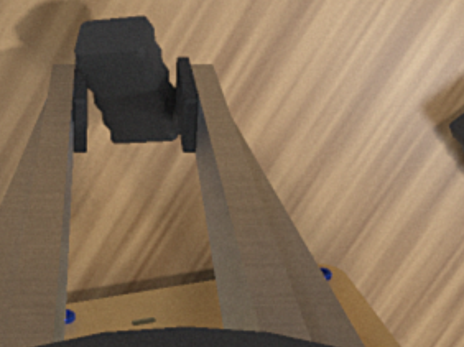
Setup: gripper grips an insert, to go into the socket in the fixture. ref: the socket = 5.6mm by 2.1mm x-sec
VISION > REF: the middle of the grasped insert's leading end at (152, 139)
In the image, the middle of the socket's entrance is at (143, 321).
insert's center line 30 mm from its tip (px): (112, 38)
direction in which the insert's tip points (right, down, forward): [0.28, 0.64, 0.71]
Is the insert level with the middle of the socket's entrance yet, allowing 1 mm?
no
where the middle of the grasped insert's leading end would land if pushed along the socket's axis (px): (163, 317)
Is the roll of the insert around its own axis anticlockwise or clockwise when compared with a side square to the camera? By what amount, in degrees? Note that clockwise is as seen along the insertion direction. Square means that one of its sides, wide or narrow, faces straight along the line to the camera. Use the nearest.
Unclear from this view: somewhere between 36 degrees clockwise and 7 degrees clockwise. I'd look again from closer, or from another side.
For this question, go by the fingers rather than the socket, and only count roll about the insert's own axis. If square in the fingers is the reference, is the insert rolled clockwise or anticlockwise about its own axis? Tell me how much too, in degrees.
Can't tell exactly from this view: somewhere between 21 degrees clockwise and 8 degrees anticlockwise. I'd look again from closer, or from another side.
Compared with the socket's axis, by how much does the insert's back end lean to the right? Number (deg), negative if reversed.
-12
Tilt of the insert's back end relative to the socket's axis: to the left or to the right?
left
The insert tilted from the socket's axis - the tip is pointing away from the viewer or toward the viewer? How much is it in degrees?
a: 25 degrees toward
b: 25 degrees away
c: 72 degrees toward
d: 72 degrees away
b
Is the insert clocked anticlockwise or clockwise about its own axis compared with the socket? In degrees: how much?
Hard to tell from this view: somewhere between 30 degrees clockwise and 1 degree clockwise. I'd look again from closer, or from another side.
